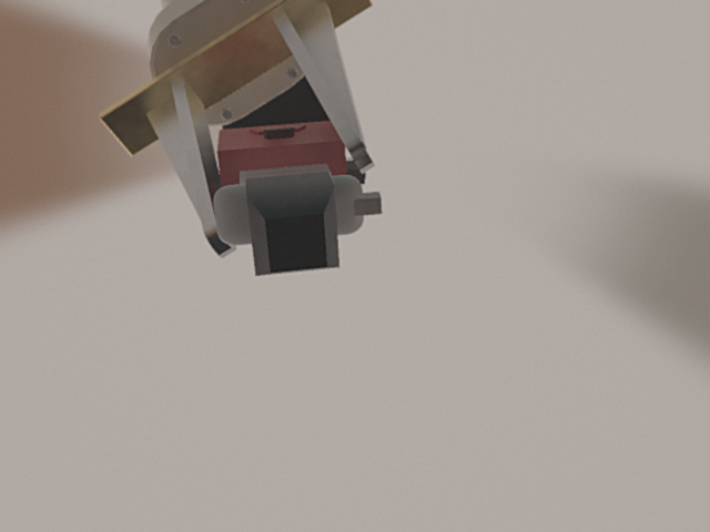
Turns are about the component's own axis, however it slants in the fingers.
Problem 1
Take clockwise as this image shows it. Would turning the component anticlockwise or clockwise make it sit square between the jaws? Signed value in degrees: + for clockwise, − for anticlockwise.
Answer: -27
